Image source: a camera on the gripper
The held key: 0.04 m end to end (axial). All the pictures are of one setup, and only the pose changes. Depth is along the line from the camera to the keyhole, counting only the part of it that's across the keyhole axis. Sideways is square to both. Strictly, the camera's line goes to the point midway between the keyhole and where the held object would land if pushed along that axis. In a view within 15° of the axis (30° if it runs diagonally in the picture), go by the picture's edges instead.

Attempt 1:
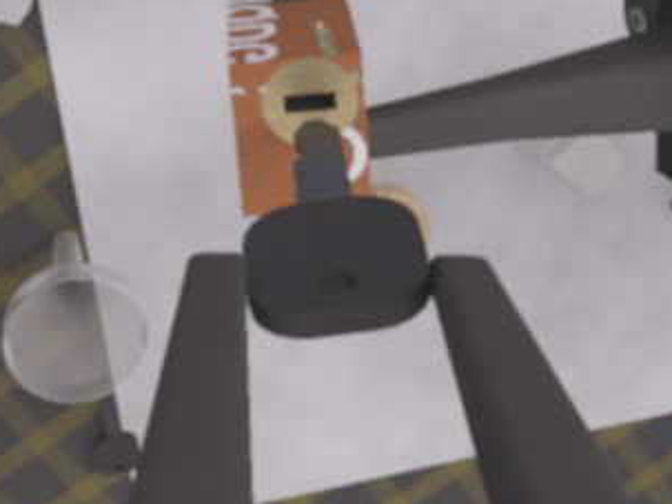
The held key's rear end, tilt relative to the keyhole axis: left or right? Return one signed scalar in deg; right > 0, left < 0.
0
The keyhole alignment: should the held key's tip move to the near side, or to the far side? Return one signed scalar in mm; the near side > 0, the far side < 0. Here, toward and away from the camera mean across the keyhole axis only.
2

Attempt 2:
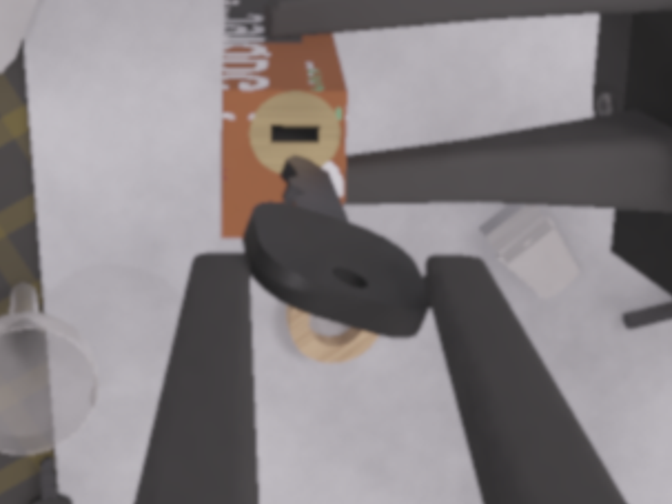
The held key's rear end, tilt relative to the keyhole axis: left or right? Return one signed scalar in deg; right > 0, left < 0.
5
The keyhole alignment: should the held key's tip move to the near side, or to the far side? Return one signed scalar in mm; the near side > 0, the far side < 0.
0

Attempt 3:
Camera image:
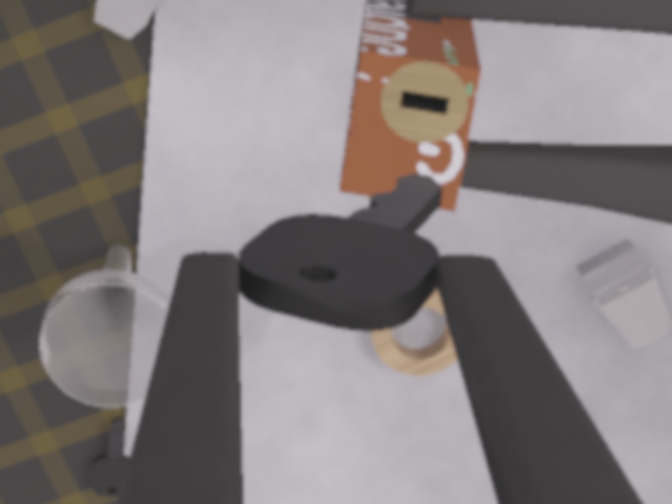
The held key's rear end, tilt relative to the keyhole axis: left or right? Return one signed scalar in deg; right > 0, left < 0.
-19
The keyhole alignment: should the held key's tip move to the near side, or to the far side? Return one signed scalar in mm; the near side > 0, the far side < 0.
2

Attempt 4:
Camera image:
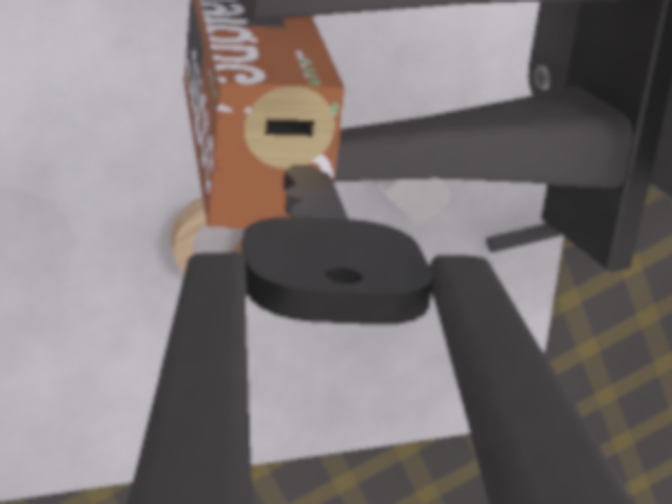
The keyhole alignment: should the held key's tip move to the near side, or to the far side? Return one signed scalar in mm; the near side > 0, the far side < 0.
1

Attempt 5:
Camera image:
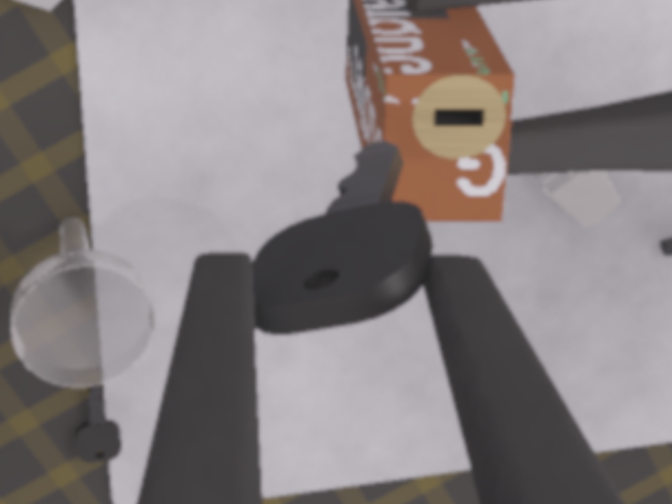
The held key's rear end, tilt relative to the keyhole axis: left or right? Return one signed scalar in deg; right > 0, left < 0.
-15
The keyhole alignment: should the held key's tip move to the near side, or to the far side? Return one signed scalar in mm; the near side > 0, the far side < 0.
-5

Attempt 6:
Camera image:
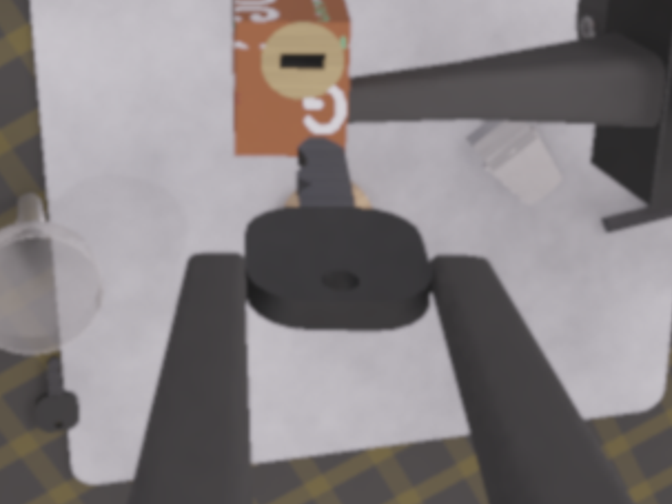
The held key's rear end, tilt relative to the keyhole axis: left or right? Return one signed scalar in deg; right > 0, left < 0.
0
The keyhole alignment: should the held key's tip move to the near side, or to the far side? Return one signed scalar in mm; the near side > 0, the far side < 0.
0

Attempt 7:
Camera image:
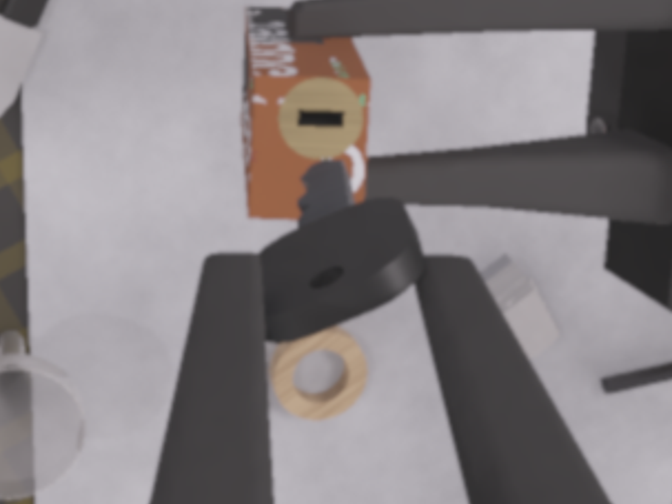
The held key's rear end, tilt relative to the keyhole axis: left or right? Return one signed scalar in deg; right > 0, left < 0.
-3
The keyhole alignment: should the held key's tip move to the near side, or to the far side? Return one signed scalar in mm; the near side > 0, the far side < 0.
-1

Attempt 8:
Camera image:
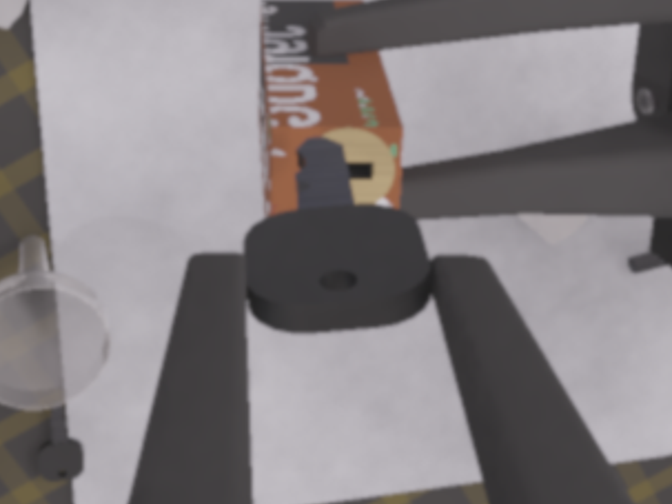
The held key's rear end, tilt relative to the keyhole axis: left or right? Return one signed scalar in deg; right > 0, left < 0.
0
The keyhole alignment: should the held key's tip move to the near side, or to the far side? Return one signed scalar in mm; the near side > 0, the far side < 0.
-6
